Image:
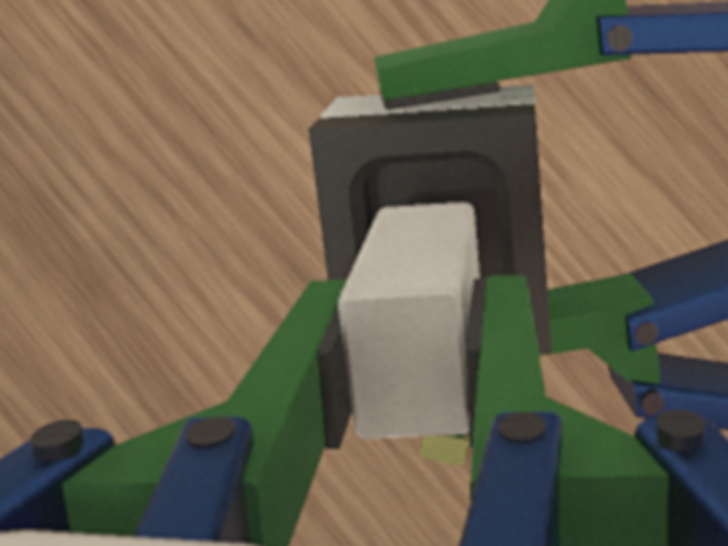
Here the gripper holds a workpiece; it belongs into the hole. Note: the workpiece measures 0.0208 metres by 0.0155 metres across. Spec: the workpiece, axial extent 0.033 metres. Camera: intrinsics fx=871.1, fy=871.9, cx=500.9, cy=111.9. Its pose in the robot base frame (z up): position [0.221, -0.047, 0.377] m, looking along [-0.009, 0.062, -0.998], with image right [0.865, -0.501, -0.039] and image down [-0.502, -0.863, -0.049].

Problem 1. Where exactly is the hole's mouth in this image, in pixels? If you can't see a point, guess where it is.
[433, 244]
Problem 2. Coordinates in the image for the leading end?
[431, 264]
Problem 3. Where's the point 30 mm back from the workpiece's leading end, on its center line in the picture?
[408, 356]
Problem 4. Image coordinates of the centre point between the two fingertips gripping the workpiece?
[419, 322]
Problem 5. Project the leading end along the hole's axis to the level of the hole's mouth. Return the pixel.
[432, 258]
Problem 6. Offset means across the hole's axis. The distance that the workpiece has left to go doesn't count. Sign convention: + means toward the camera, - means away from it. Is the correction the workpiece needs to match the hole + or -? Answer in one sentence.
The correction is +.
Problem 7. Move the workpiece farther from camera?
No
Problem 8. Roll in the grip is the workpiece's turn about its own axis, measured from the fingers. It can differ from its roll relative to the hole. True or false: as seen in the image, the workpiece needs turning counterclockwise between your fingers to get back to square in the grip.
False
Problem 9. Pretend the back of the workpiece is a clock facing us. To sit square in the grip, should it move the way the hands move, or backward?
It should move the way the hands move, 2°.
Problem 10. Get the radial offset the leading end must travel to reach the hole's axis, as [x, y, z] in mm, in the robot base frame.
[1.4, 1.9, 0.7]
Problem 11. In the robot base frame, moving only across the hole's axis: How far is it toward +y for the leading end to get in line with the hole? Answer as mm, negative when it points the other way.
1.9
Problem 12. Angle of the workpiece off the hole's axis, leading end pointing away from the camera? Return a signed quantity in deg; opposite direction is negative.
0
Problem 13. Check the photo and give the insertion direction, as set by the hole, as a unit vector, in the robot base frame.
[0.12, 0.25, -0.96]
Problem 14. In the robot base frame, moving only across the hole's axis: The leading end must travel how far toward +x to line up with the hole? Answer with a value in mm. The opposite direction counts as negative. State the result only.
1.4
